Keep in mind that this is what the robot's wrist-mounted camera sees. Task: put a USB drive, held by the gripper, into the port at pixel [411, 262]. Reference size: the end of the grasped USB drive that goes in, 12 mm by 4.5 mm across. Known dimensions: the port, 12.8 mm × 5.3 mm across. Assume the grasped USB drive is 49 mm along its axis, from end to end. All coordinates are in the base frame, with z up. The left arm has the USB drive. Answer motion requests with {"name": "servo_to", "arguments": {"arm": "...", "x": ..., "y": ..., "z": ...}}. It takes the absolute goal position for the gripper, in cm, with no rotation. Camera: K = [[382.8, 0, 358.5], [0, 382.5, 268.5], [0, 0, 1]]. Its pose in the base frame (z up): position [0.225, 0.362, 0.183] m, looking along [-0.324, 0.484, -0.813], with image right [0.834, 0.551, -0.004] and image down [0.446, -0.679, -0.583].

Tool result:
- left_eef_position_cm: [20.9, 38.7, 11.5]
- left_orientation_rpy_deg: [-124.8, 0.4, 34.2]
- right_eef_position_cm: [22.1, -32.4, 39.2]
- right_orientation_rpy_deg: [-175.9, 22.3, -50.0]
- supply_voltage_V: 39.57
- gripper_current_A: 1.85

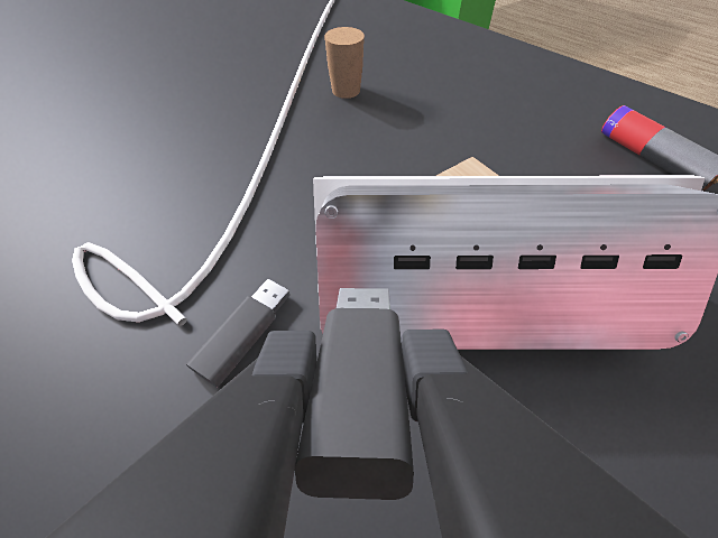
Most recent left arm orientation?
[-124.8, 0.4, 34.2]
